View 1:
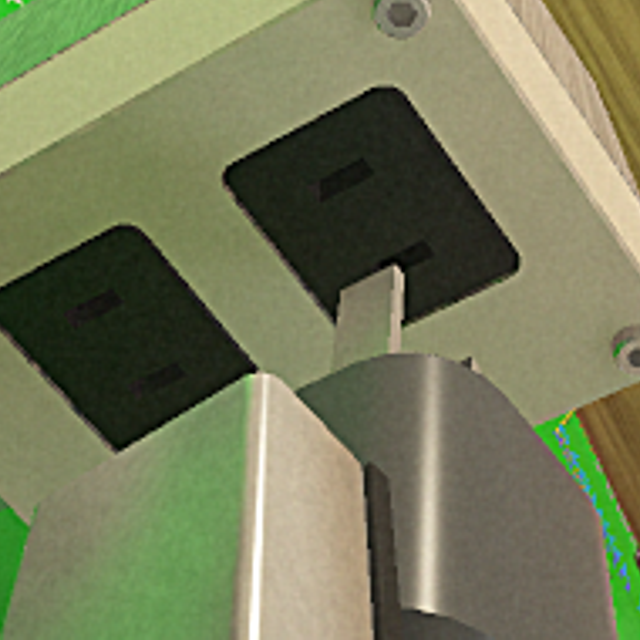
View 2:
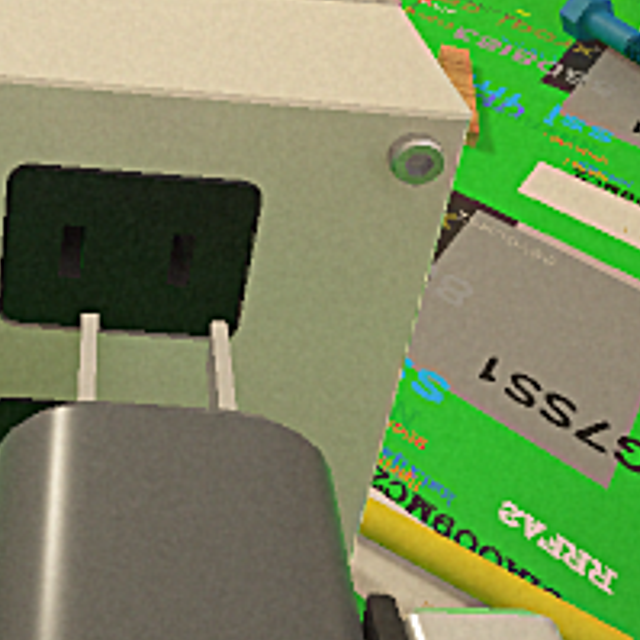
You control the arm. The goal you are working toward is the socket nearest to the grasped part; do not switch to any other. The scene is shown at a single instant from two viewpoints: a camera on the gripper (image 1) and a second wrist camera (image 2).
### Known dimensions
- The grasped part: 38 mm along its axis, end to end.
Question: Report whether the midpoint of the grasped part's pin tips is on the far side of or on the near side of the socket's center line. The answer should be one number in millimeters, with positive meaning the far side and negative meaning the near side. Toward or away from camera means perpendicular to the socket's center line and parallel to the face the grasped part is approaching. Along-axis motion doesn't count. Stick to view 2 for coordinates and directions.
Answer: -2.8
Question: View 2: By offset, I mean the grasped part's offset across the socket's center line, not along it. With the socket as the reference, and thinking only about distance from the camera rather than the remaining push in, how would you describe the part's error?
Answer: Closer to the camera than the target
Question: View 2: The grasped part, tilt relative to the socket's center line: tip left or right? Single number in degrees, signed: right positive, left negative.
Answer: 3.1
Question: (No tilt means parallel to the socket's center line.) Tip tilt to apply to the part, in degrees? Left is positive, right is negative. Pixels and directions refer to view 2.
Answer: +3.1°
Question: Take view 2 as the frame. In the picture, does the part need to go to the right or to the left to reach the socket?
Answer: It needs to go to the left.
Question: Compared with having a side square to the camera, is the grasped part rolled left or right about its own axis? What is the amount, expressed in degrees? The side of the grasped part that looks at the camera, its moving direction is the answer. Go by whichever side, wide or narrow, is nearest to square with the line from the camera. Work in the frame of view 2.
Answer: right, 4.5 deg
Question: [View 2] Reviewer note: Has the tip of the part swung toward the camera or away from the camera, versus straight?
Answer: The tip has swung 4.1° toward the camera.
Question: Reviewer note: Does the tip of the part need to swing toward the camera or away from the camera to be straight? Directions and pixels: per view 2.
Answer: The tip needs to swing 4.1° away from the camera.
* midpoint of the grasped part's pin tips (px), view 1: [411, 325]
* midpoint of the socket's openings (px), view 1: [372, 221]
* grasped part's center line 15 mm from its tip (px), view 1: [404, 468]
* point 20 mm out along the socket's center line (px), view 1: [375, 370]
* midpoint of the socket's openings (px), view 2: [126, 256]
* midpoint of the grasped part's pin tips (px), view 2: [152, 337]
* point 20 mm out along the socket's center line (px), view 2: [135, 402]
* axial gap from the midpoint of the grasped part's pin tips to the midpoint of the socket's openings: 15.0 mm
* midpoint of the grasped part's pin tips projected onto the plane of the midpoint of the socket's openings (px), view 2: [143, 235]
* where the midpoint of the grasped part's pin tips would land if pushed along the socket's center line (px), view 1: [403, 219]
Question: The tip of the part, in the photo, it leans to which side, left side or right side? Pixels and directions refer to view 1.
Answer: right
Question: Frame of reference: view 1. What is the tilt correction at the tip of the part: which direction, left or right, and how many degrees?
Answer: Left, 5.1°
